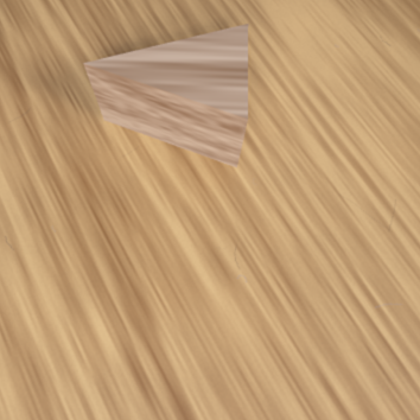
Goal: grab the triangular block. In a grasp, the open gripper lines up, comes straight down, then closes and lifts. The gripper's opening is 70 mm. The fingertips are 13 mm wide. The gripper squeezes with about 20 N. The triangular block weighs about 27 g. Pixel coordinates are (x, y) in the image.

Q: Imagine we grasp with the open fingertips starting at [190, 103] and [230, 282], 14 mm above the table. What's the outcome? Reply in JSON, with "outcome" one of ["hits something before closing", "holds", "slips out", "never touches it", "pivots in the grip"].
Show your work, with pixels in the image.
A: Way in: a finger hits the triangular block at [174, 59].
Answer: {"outcome": "hits something before closing"}
